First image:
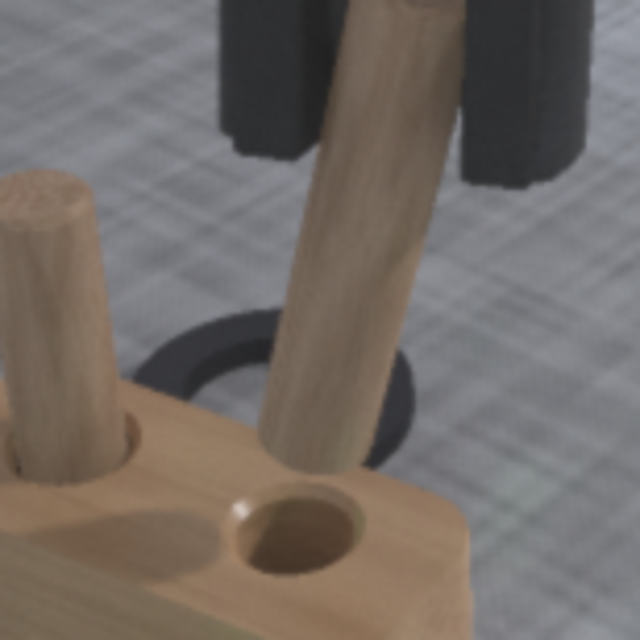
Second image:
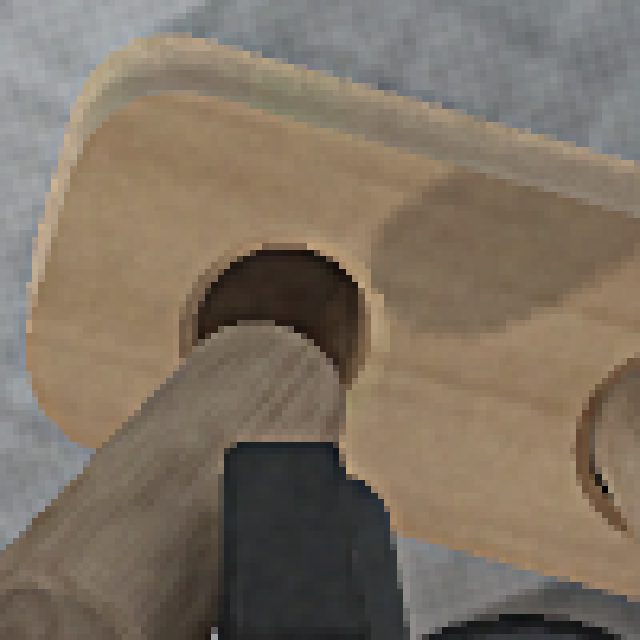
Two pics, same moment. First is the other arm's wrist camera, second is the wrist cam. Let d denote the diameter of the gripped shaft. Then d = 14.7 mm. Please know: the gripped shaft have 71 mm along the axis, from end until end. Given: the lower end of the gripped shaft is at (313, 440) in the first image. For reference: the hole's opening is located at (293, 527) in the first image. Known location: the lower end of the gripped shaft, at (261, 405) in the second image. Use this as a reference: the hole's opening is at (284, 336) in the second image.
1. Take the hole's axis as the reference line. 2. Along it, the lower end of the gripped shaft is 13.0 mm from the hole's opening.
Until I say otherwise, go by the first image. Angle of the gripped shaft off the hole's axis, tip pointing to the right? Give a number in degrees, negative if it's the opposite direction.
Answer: -13
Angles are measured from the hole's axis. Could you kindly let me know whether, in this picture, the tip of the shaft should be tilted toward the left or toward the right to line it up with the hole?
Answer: The tip should be tilted toward the right.
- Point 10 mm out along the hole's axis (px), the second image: (291, 366)
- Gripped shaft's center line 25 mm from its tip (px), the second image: (197, 485)
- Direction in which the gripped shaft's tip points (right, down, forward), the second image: [0.25, -0.30, 0.92]
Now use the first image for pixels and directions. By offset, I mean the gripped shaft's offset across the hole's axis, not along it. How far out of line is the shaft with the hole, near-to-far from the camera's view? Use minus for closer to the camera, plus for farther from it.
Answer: +1 mm
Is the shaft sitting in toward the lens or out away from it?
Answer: out
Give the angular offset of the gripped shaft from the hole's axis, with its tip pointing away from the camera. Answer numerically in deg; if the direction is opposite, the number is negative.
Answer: 7
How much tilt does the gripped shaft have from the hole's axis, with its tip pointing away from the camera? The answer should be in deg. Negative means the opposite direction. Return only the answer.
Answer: 7
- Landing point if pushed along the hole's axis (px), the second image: (253, 364)
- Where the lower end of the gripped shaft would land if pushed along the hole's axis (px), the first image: (319, 518)
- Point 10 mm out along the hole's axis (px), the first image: (288, 468)
